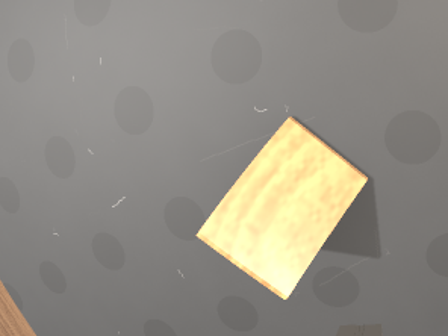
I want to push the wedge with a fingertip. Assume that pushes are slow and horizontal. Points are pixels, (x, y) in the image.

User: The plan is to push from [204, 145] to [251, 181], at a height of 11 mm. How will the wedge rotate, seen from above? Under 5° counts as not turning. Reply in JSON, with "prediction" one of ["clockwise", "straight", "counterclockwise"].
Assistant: {"prediction": "straight"}
